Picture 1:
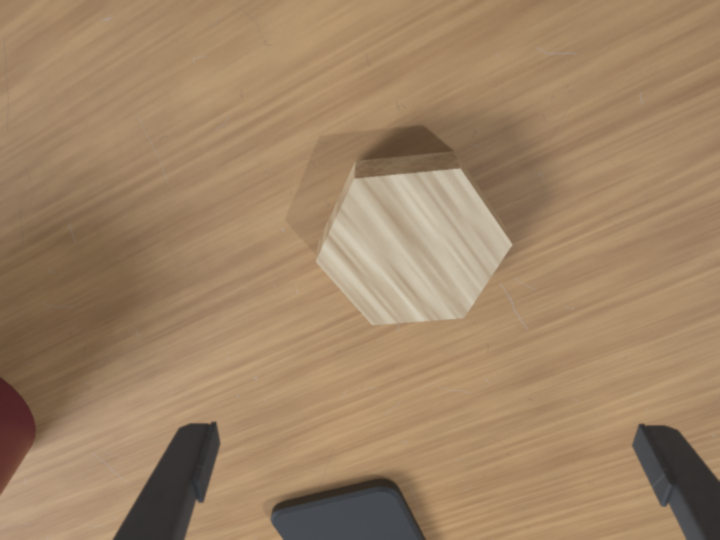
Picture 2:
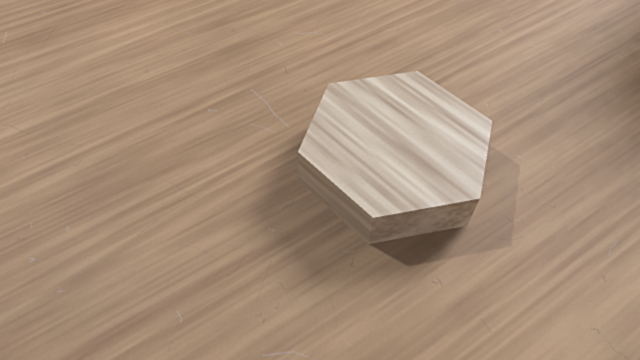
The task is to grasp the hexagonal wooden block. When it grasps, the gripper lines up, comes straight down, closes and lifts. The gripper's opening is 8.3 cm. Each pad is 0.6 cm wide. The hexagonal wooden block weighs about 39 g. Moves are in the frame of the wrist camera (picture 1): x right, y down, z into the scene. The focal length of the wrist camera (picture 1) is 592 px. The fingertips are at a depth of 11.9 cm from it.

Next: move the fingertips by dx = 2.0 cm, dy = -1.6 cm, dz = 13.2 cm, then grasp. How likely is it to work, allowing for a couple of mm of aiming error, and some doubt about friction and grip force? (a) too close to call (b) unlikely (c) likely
b

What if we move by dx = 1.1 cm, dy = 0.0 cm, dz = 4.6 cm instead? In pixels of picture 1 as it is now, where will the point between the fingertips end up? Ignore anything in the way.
(447, 389)

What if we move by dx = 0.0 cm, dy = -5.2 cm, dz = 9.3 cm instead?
(396, 216)

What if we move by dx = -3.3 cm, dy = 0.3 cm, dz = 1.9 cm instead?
(275, 423)

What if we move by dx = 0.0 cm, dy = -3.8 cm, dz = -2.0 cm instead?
(438, 236)
